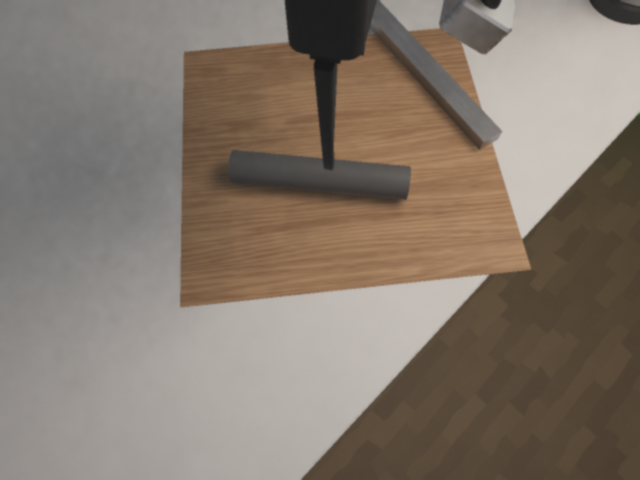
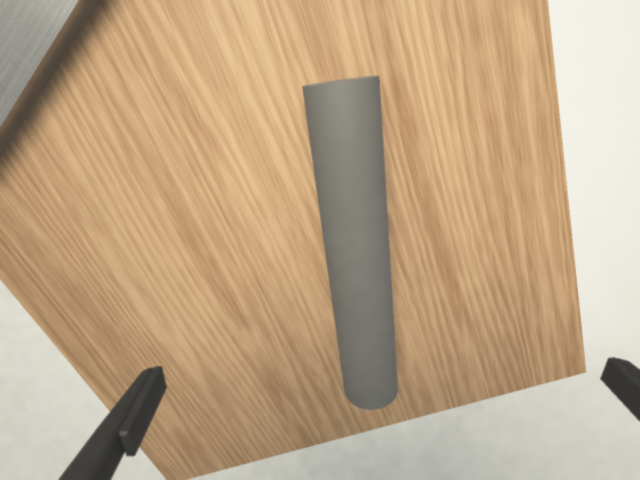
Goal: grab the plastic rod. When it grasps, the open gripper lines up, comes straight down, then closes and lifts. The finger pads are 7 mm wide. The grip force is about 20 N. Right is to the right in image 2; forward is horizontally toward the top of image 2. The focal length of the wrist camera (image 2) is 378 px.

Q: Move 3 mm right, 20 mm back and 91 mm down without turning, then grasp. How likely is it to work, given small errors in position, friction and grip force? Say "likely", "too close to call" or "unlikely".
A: unlikely
